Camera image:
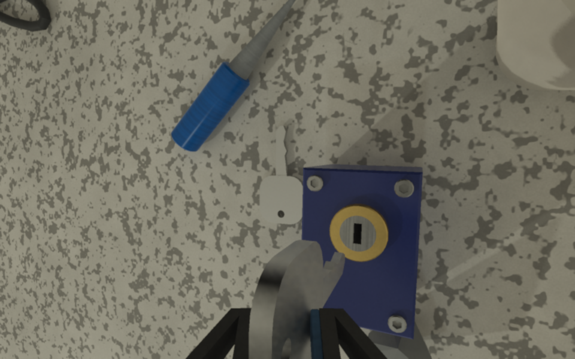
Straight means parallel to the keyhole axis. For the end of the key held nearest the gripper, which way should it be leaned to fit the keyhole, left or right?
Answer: left
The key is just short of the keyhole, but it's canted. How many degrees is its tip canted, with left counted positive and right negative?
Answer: +2°
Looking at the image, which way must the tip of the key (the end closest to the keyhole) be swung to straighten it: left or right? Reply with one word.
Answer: right
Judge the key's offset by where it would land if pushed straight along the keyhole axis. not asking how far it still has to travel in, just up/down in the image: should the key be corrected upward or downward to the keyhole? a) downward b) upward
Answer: b
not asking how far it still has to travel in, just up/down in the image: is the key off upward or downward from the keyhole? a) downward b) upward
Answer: a
